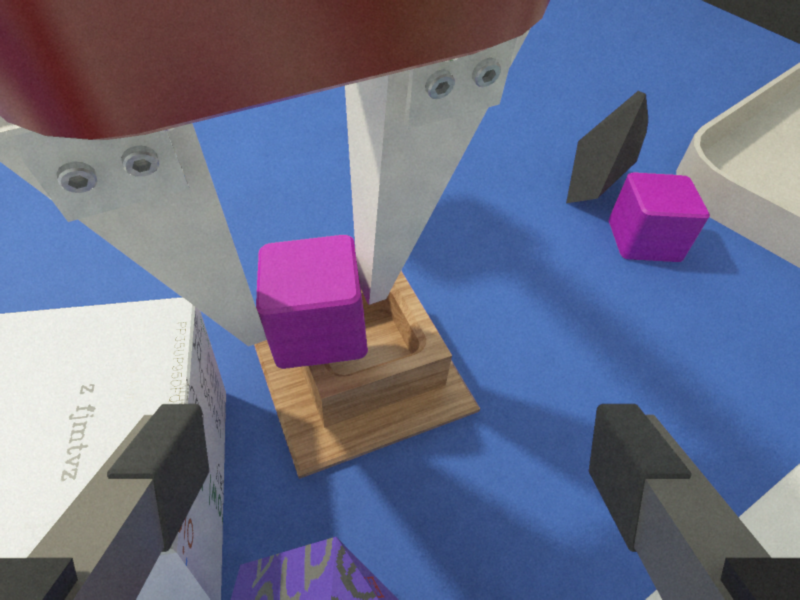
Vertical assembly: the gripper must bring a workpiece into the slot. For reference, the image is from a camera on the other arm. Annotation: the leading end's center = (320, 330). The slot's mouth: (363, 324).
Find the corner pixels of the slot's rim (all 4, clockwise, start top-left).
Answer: (305, 304), (387, 281), (424, 345), (335, 374)

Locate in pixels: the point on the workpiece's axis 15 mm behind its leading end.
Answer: (312, 294)

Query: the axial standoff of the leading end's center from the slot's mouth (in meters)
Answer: 0.0042

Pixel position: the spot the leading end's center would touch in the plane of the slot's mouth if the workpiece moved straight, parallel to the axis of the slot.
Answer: (321, 339)

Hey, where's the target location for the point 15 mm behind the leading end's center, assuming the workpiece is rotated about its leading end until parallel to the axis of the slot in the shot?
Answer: (318, 294)

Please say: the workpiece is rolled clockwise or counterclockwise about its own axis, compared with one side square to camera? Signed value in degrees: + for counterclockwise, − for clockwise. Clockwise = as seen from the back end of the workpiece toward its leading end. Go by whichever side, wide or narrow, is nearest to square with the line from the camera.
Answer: -8

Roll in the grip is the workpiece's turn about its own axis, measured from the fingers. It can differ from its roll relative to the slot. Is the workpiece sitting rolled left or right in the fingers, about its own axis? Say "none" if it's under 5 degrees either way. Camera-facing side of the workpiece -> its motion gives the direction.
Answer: Left

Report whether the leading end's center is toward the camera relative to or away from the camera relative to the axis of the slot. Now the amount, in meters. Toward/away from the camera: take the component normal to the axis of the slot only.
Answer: 0.0048 m toward

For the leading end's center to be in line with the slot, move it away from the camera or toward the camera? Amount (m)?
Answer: 0.0048 m away

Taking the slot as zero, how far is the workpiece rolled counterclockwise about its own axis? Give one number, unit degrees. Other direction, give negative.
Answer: -16

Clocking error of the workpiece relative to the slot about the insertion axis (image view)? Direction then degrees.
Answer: CW 16 deg

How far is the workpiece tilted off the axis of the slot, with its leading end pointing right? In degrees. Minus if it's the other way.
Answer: 6

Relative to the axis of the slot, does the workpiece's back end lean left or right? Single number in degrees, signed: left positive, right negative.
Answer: 6
